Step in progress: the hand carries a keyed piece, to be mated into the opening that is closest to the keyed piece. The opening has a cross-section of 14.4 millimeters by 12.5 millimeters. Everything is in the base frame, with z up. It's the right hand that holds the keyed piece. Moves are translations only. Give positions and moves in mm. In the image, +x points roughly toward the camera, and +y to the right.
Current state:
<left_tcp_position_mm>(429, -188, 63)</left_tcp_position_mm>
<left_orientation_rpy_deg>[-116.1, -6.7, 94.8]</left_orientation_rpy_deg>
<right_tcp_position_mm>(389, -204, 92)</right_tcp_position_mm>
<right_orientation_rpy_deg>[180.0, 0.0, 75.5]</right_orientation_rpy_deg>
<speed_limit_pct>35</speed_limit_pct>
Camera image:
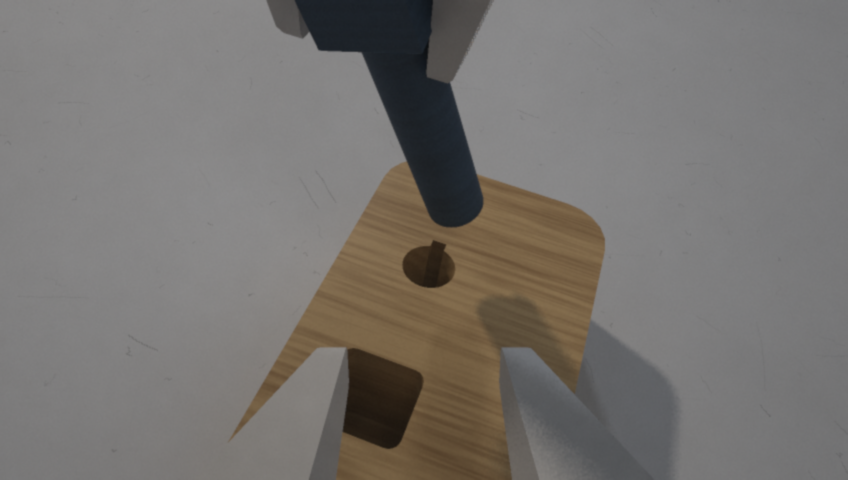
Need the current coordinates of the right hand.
(389, -204, 92)
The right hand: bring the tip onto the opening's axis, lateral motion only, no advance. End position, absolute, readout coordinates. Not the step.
(391, -207, 92)
